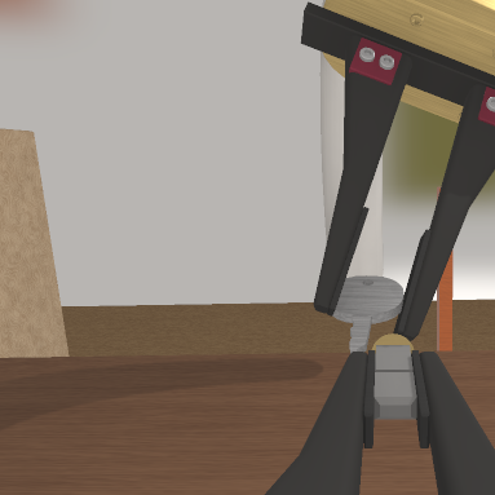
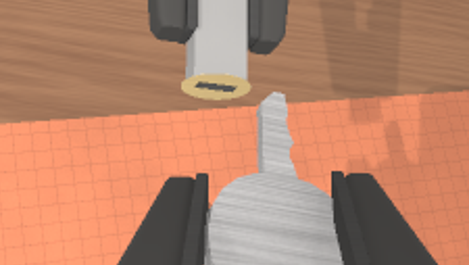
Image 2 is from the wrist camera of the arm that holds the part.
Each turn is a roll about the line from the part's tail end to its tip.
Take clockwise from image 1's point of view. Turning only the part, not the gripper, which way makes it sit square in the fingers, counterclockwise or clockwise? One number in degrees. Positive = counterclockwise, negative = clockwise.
-20
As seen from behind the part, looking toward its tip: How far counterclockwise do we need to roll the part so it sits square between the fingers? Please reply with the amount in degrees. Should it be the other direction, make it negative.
20
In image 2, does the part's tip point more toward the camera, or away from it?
away
